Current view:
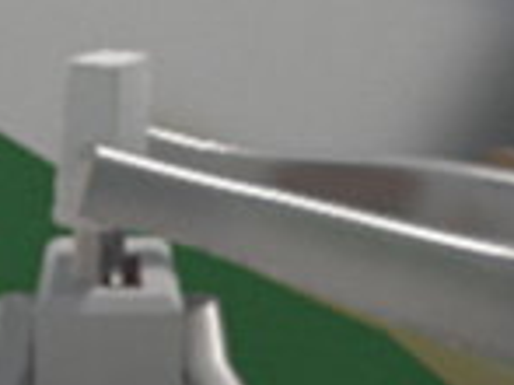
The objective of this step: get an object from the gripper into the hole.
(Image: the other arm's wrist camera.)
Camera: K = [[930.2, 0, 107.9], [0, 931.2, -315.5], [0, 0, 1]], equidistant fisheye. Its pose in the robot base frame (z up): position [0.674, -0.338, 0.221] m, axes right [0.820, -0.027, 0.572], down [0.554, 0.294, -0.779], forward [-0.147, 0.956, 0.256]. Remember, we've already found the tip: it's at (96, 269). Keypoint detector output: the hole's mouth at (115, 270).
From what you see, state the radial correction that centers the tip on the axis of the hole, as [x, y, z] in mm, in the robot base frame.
[2.3, 0.7, 1.6]
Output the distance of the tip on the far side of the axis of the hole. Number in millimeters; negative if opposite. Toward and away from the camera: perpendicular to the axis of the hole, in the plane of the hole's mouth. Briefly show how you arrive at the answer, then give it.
Tip at (96, 269), hole at (115, 270)
Gap along the axis ≈ 0.4 mm
Pushed straight in, it lands at (96, 271)
Its miss has a component of 1.7 px closer to the camera
Scale that way ≈ 2.1 px/mm
Offset = 1.7 / 2.1 = 0.8 mm
Final answer: -0.8
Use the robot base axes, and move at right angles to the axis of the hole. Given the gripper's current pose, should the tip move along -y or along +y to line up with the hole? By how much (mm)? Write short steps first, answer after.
Move right ≈ 2.7 mm, along [0.82, -0.03, 0.57]
Move farther from the camera ≈ 0.8 mm, along [0.02, 1.00, 0.01]
y: 2.7 × -0.03 + 0.8 × 1.0 = 0.7 mm
Final answer: 0.7 mm +y
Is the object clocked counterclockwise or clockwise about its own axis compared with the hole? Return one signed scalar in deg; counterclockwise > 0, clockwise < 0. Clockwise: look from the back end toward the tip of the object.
-17
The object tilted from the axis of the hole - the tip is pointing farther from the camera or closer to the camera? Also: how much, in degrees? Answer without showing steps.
0°
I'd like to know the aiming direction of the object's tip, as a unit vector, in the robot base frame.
[0.52, 0.00, -0.85]
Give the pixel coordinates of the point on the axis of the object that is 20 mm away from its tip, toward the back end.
(105, 142)
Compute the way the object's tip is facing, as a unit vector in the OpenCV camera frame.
[-0.06, 0.96, -0.29]
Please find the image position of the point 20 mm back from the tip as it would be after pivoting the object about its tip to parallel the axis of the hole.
(96, 142)
